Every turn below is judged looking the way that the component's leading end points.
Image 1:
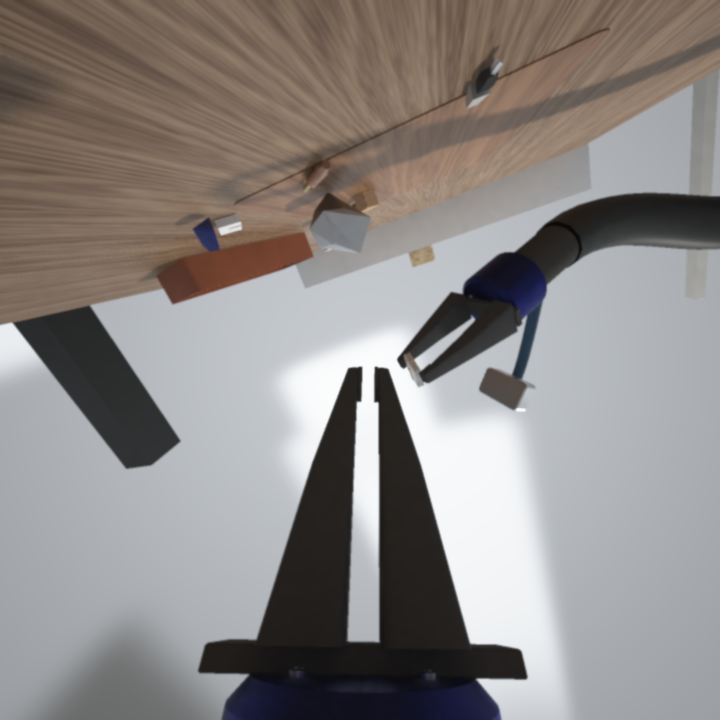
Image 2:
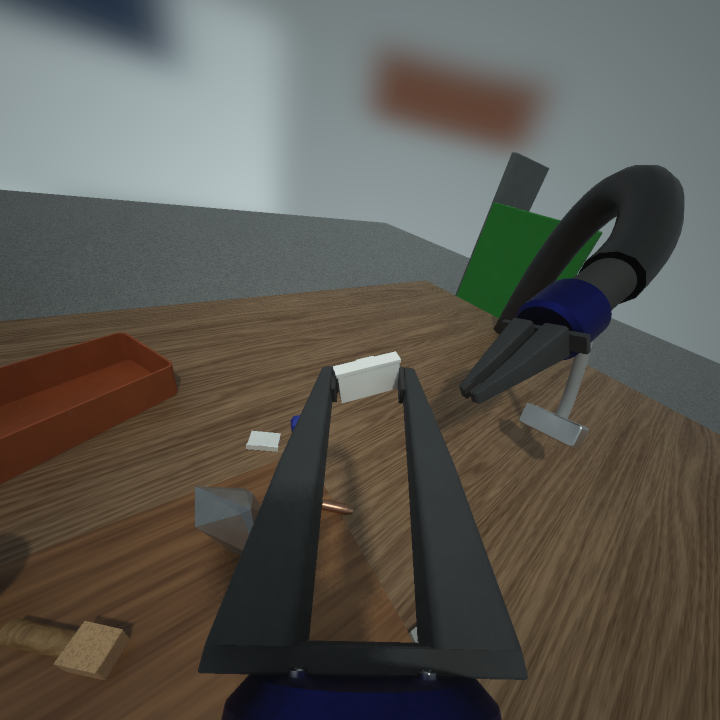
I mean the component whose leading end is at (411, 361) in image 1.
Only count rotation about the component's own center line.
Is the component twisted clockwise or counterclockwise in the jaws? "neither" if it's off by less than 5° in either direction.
Counterclockwise
